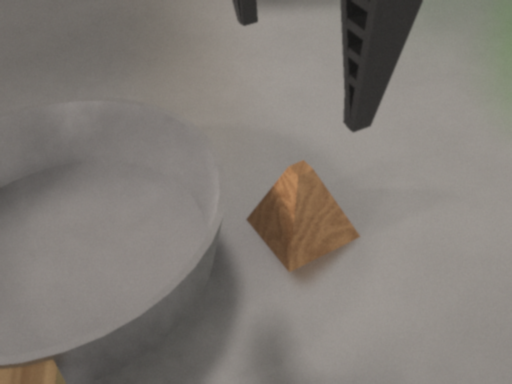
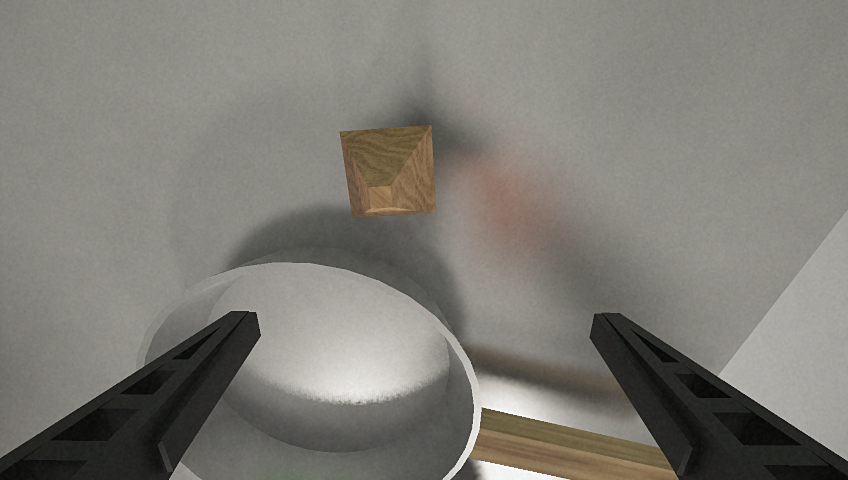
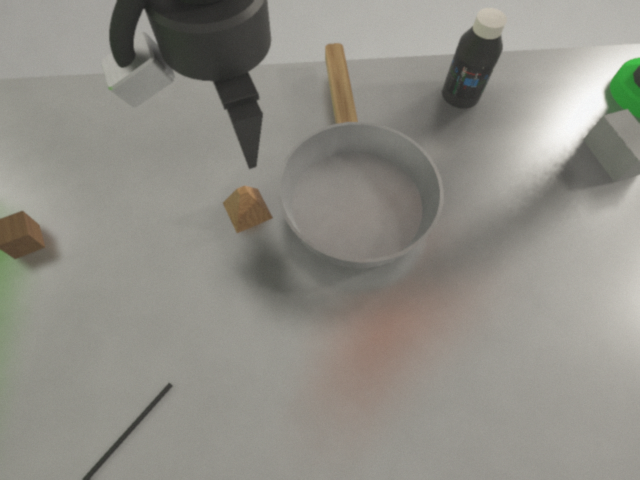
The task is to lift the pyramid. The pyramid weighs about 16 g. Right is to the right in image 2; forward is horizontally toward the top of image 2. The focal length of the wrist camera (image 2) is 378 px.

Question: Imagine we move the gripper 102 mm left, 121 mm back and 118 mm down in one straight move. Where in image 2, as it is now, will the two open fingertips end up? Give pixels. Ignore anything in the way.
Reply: (206, 373) and (321, 374)

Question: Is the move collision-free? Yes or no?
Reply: No
